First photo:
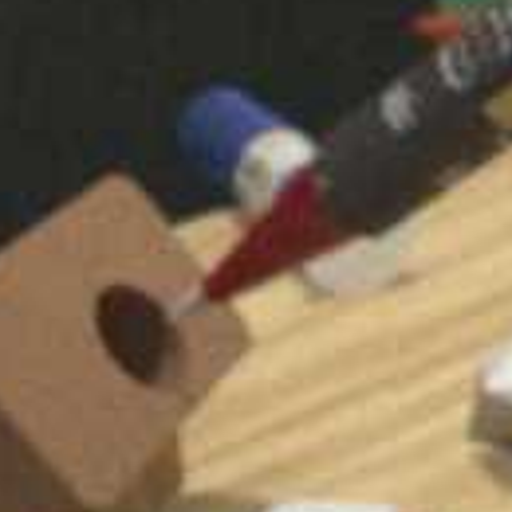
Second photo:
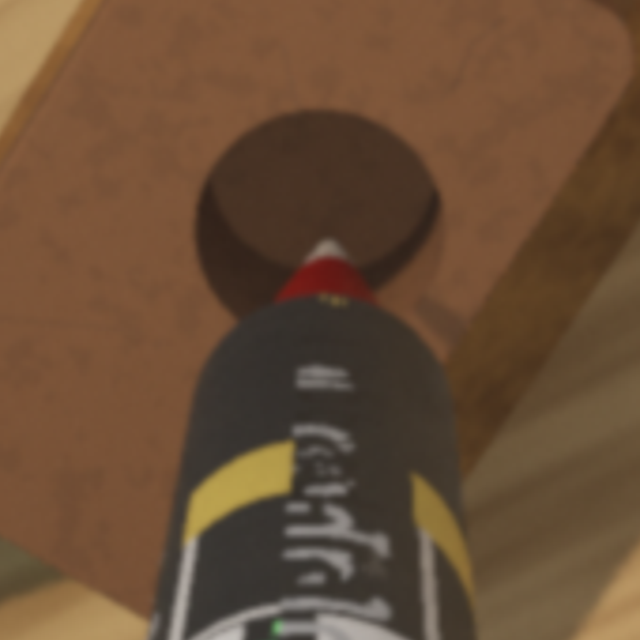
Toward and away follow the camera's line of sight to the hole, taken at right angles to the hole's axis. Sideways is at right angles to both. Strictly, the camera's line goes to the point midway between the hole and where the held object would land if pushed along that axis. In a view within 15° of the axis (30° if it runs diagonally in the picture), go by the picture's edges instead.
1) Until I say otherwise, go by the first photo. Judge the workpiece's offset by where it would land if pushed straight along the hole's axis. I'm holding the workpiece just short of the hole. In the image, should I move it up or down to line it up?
up
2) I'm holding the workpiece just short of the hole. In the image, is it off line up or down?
down
